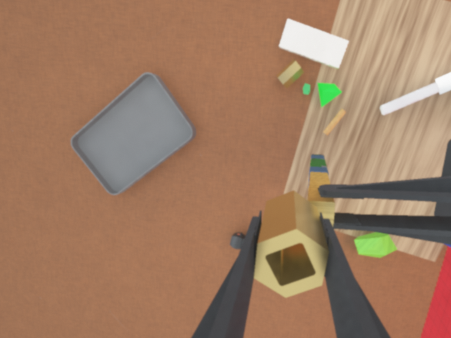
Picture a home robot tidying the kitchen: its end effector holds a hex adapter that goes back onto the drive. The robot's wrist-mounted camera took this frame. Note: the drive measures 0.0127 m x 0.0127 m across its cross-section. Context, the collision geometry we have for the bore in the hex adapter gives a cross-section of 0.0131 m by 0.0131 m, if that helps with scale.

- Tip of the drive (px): [320, 214]
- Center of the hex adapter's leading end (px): [289, 217]
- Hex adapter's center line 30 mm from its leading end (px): [290, 252]
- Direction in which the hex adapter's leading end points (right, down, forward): [-0.01, -0.33, 0.94]
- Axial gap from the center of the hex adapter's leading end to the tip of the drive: 2 mm
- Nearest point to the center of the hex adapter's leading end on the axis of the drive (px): [320, 215]
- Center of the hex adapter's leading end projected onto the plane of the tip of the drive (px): [290, 215]

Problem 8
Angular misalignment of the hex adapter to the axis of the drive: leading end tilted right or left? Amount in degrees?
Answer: Left, 6 degrees

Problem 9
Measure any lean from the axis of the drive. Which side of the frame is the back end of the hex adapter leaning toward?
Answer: Right

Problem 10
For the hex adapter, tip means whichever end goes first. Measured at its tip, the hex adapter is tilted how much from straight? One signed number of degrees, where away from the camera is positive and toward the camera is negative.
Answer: -4°

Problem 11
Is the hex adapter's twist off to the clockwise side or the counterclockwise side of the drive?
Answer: counterclockwise

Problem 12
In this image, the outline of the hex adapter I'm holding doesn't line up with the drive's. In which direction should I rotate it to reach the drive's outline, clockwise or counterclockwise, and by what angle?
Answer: Clockwise, 25°.

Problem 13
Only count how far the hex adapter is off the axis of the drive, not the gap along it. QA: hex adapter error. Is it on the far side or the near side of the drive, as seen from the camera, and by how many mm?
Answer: Far side, 2 mm

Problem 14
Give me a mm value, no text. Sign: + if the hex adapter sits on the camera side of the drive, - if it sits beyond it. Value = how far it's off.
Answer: -2
